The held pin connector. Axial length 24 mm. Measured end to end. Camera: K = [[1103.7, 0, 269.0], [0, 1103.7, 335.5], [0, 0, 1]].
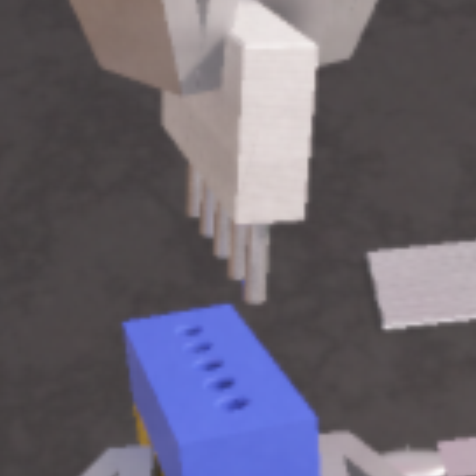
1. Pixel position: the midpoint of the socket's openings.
(207, 364)
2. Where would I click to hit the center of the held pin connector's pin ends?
(223, 252)
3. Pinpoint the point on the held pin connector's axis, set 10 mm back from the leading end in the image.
(226, 155)
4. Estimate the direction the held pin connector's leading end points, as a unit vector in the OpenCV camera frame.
[-0.06, 0.88, 0.48]
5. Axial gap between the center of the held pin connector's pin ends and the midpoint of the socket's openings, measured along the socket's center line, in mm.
11.4 mm
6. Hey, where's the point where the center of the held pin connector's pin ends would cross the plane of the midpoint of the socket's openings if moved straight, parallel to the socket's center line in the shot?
(233, 359)
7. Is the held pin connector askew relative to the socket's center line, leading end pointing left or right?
Left
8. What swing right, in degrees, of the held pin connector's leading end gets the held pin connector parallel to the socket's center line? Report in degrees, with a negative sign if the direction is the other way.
7
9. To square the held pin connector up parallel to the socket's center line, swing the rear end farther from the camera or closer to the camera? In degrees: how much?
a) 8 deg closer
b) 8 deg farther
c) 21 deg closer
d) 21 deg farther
b
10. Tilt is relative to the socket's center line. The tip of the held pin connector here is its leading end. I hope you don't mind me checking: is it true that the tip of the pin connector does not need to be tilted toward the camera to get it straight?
No
